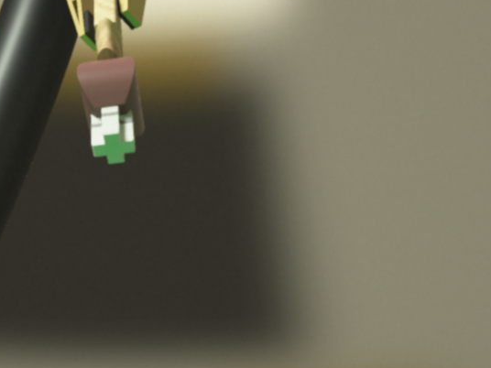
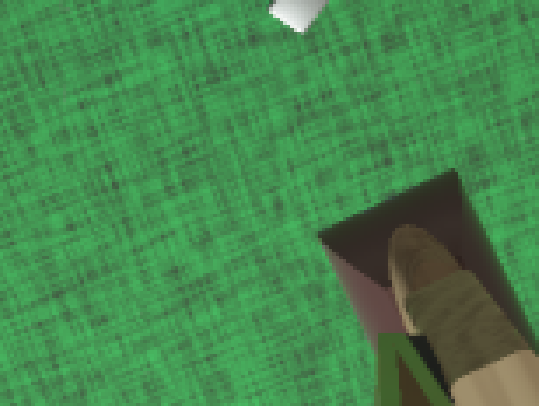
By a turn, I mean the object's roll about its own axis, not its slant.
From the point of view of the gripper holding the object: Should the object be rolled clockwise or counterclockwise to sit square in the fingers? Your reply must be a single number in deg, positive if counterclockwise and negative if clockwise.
-27
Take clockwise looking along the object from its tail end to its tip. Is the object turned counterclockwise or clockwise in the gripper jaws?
counterclockwise
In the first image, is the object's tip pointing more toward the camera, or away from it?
toward
